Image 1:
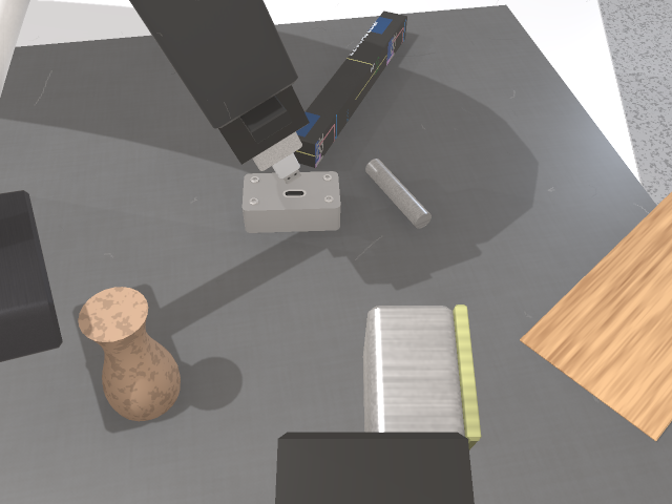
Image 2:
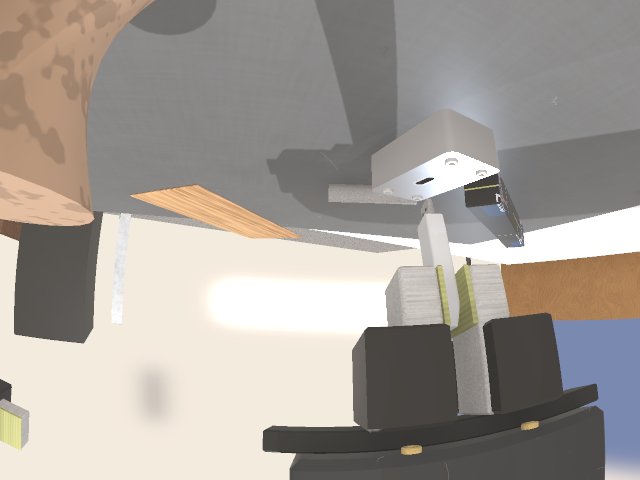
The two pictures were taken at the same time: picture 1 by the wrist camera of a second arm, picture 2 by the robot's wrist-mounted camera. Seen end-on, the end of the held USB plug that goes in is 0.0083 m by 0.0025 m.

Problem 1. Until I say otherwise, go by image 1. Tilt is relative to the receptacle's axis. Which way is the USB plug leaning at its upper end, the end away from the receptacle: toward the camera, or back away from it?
Toward the camera
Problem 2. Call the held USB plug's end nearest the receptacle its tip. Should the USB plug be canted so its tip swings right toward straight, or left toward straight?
Left
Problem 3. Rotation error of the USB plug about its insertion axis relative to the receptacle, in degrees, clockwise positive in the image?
-23.2
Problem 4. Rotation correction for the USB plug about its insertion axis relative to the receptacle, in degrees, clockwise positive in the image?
+23.2
